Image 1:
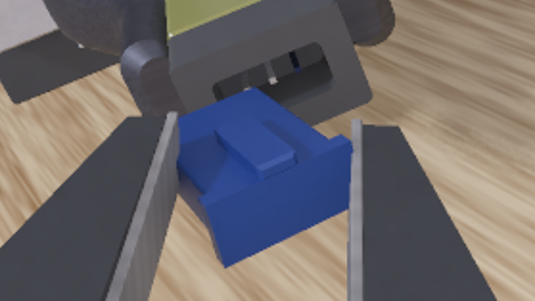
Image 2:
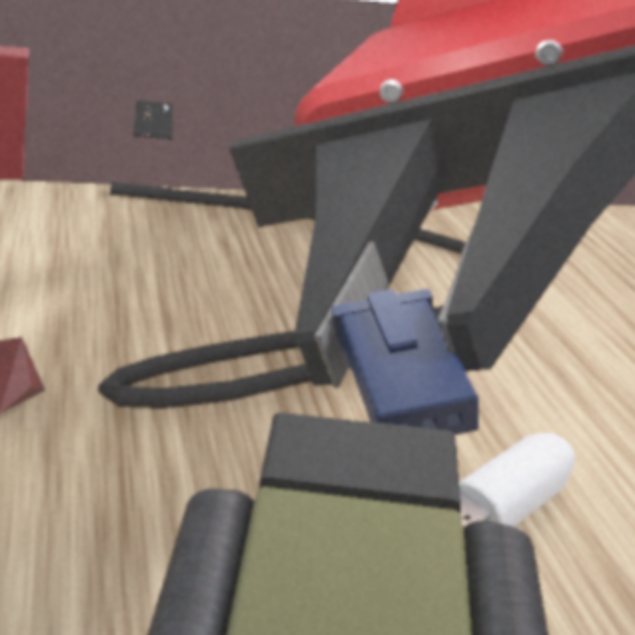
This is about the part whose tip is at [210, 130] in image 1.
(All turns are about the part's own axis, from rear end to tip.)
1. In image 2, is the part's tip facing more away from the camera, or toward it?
toward
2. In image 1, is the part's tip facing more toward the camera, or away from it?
away
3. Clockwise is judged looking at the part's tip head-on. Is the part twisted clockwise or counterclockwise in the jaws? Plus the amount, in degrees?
clockwise, 18°
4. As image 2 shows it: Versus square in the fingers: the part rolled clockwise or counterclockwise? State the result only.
clockwise
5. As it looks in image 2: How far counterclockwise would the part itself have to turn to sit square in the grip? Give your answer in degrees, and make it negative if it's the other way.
18
